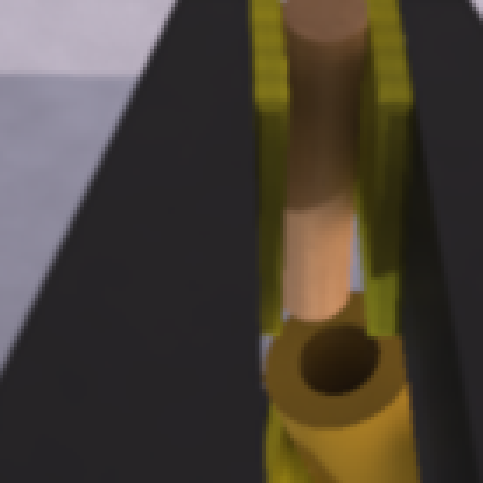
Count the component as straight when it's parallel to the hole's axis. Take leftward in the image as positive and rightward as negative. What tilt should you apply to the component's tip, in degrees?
-15°
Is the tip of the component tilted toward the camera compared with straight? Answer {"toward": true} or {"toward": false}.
{"toward": false}
